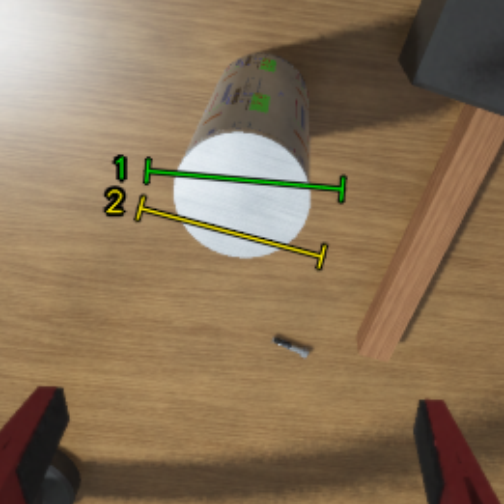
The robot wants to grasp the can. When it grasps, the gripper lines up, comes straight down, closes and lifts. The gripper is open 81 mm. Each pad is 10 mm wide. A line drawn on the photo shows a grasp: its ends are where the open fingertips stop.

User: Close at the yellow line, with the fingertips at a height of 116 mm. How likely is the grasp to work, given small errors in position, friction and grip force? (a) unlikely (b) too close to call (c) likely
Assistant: a
